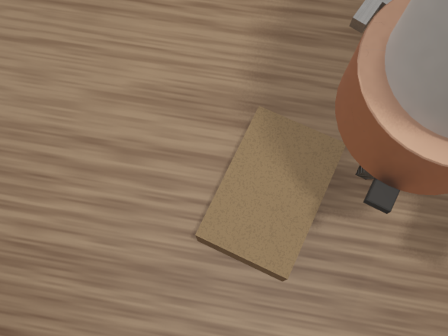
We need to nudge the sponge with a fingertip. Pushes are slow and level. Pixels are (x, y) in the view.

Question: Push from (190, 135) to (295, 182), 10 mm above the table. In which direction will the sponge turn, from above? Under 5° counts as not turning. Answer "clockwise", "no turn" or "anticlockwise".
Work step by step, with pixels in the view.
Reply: In the view, it goes mostly right.
The center of mass is at (270, 193).
The push's line passes above the center of mass.
Pushing right, above the center of mass, turns it clockwise.
Answer: clockwise
